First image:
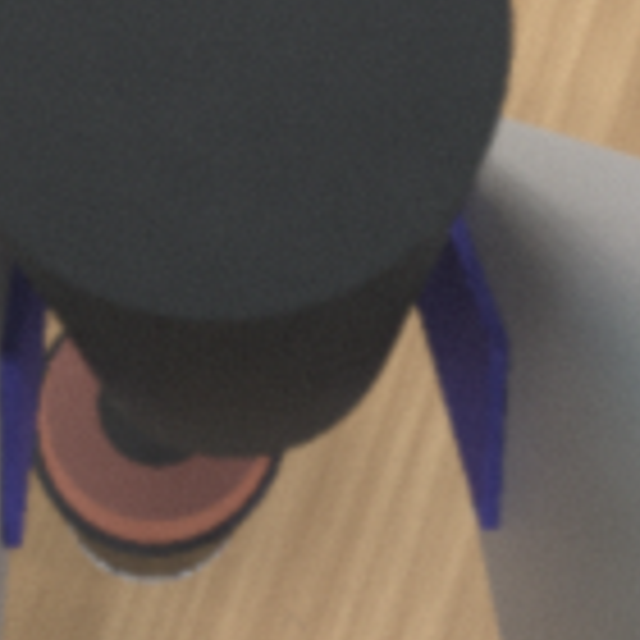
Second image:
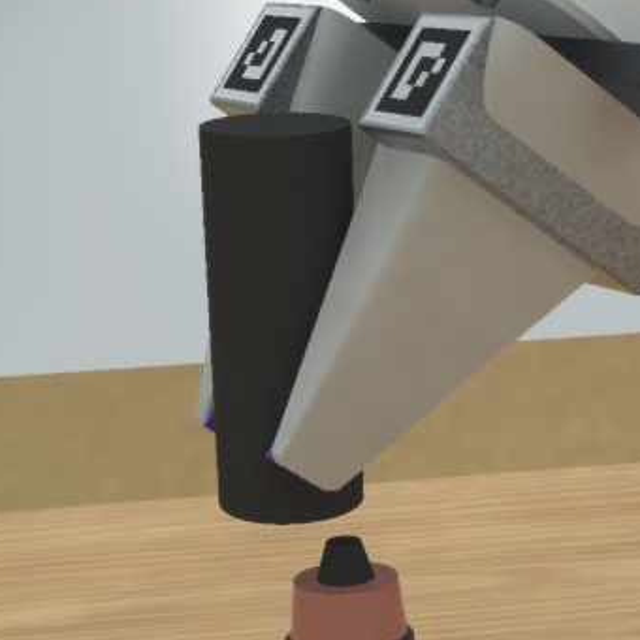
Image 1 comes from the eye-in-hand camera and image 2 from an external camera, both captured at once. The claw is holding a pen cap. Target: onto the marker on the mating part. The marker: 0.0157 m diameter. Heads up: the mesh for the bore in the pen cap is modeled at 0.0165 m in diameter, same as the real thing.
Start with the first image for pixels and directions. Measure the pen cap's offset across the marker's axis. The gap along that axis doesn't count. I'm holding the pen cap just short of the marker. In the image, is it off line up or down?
up
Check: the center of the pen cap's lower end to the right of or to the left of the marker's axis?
Right
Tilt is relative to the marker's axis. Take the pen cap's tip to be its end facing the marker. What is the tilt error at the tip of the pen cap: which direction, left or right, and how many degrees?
Right, 3°
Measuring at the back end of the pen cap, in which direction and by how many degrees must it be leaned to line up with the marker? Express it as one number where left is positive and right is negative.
-3°
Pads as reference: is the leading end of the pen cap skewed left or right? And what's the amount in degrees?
Right, 3°
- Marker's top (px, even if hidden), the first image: [160, 391]
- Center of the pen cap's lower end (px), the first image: [239, 286]
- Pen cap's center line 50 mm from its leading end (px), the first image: [222, 24]
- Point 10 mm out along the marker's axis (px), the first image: [161, 369]
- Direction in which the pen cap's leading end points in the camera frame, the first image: [-0.04, 0.40, 0.92]
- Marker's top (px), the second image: [343, 540]
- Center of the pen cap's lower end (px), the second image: [291, 501]
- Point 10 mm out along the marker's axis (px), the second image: [339, 468]
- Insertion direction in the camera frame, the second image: [0.04, 0.97, 0.25]
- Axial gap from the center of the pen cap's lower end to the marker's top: 5.4 mm
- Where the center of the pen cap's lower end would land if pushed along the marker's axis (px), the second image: [294, 539]
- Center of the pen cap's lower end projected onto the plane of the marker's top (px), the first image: [235, 302]
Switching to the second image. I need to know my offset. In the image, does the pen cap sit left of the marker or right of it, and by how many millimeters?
Left of it, 6.6 mm
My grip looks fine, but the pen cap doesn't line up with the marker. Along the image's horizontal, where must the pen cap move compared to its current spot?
To the right of it.
